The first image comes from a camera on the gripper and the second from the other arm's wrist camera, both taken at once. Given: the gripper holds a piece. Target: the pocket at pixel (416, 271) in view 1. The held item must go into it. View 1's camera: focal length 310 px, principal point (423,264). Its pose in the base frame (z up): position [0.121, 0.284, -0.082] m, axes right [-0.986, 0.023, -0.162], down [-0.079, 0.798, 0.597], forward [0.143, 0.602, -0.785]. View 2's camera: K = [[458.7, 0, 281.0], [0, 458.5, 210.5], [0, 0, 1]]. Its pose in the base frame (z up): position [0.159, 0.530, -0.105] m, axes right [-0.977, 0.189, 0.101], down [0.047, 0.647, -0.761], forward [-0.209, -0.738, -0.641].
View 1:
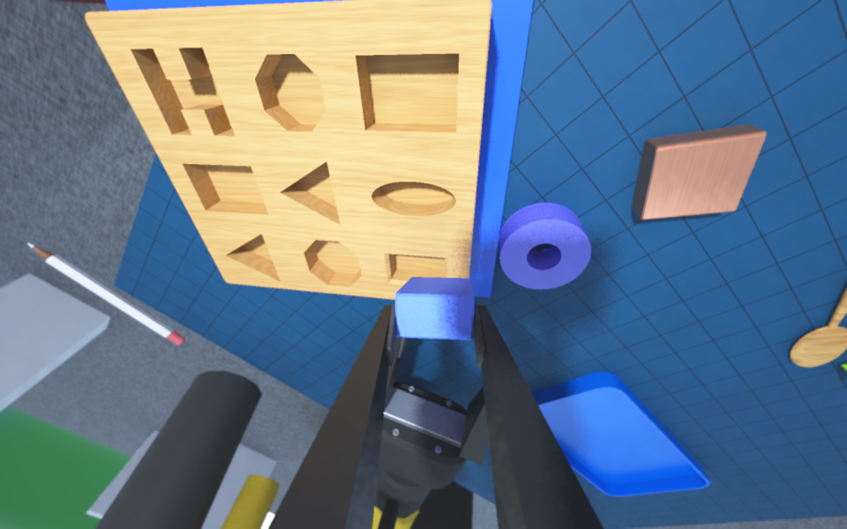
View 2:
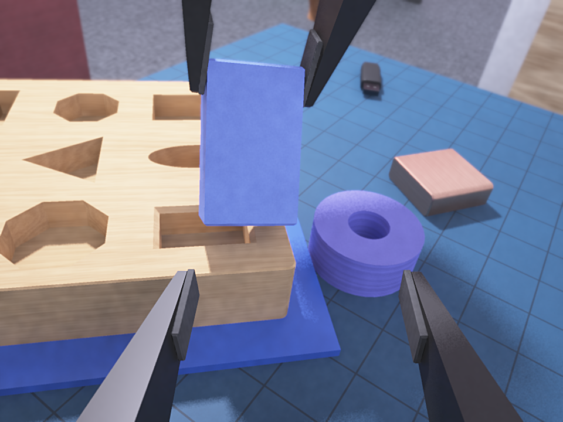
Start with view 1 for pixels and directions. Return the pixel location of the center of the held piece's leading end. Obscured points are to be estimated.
(439,293)
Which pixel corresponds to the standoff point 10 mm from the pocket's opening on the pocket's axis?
(413,282)
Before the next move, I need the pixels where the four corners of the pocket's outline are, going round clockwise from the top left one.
(387,256), (444,260), (443,286), (390,281)
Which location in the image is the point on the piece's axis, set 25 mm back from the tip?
(437,302)
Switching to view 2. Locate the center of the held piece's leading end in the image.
(246,221)
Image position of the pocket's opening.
(204,224)
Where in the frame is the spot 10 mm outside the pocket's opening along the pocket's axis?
(203,204)
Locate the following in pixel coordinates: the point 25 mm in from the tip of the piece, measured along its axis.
(248,152)
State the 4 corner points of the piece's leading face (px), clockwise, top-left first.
(201,217), (281,218), (293,225), (206,226)
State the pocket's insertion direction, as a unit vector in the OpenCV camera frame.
[-0.10, 0.76, 0.64]
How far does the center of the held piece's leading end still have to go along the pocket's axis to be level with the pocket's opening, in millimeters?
7.8 mm
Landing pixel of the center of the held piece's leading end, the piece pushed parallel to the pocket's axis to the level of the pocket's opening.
(245,237)
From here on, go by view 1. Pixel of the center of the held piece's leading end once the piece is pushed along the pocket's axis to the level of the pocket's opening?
(440,284)
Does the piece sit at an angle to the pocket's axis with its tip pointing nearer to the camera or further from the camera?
further
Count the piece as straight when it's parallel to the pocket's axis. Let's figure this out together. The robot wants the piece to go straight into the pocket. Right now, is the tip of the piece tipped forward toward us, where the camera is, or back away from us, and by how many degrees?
Back away from us, 32 degrees.
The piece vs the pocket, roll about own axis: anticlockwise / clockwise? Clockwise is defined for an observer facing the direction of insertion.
anticlockwise
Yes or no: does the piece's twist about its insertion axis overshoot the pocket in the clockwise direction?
No
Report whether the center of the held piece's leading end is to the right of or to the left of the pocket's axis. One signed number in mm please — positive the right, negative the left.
16.1
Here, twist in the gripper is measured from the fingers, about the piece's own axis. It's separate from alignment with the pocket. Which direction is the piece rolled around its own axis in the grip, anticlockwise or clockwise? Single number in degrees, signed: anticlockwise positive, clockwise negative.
-1
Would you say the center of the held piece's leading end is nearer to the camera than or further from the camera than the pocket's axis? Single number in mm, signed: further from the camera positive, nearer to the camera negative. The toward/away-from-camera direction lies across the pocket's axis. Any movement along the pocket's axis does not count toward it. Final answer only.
5.5
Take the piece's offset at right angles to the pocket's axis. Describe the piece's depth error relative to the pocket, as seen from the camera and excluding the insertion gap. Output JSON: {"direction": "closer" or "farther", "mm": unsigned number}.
{"direction": "farther", "mm": 5.5}
